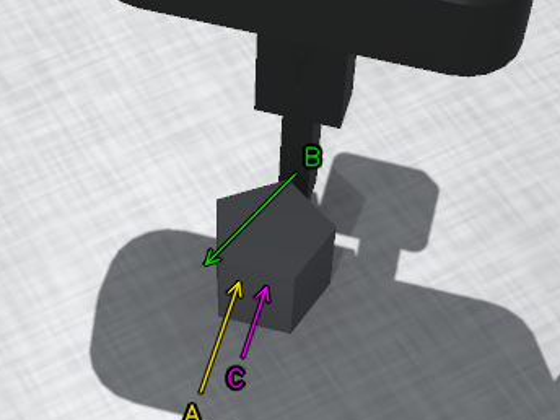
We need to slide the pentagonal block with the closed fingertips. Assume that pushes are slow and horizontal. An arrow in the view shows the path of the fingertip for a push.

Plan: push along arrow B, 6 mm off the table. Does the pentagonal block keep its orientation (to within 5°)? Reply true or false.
false
